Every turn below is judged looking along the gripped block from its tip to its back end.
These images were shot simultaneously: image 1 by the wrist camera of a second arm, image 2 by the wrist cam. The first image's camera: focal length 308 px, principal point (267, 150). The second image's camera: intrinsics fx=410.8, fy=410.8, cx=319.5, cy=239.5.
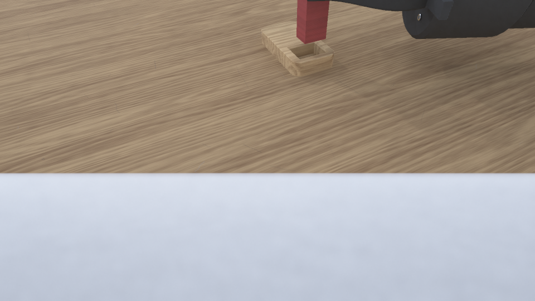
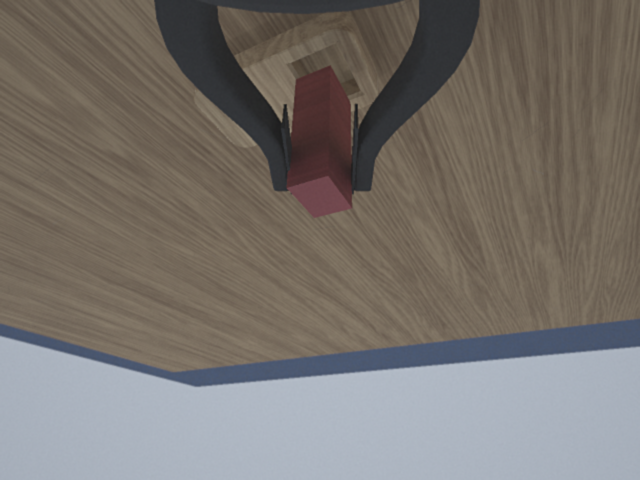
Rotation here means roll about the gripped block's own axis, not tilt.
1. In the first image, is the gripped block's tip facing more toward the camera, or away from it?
away

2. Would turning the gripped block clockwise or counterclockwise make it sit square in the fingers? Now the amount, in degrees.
counterclockwise, 25 degrees
